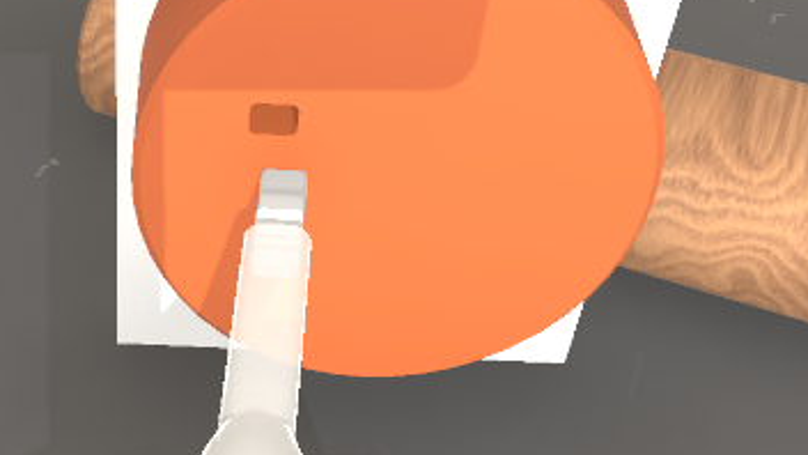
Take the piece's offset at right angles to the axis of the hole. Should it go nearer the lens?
Yes

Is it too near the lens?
No

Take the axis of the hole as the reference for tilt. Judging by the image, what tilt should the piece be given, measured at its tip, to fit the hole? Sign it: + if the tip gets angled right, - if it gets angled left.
-5°

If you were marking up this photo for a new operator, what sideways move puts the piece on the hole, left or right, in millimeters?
Left, 0.9 mm

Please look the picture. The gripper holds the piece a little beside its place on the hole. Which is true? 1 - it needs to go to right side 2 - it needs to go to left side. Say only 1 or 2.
2

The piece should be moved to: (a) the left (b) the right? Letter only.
a
